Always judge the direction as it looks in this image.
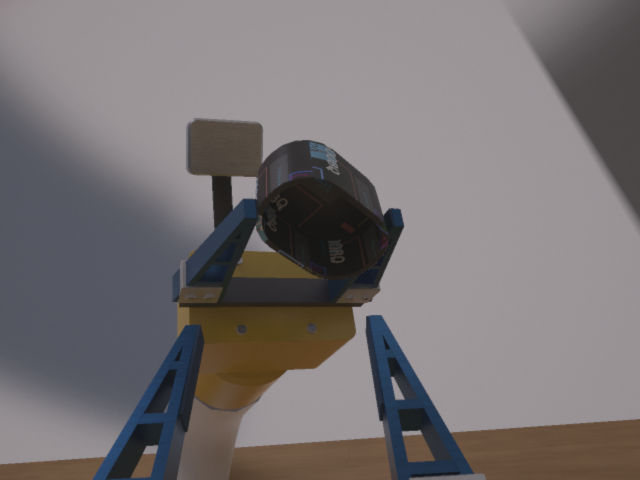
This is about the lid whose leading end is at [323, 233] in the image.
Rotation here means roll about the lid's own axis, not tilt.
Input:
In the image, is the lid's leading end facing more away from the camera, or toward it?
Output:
toward
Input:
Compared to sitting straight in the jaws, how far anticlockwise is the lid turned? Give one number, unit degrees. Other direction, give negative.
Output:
-30
